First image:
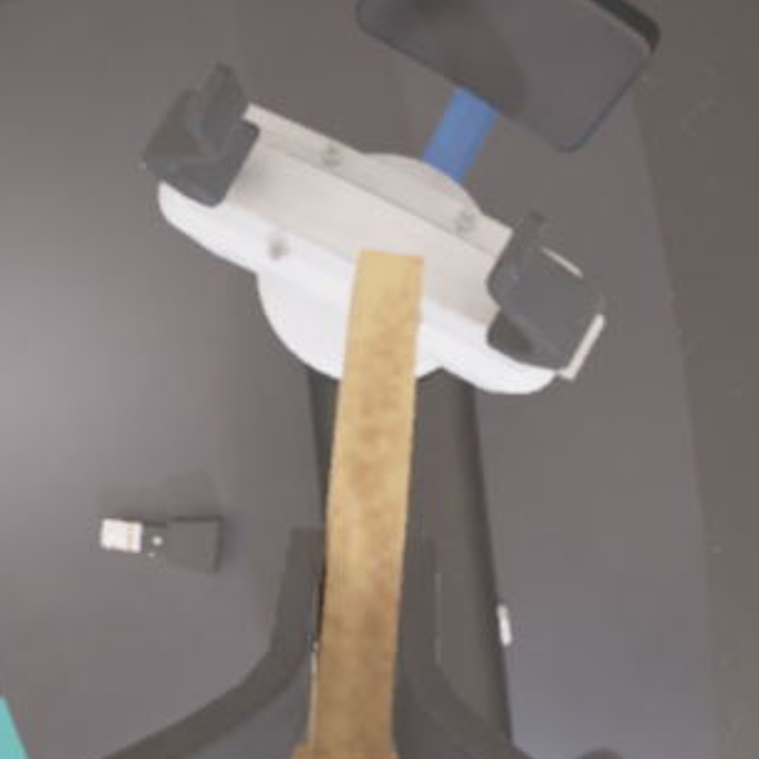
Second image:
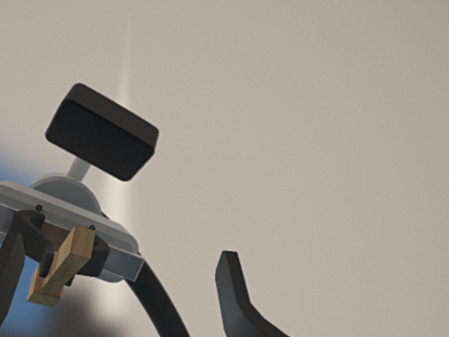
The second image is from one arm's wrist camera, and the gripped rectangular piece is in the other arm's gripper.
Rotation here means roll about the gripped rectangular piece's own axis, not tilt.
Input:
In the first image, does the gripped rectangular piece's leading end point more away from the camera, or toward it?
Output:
Away
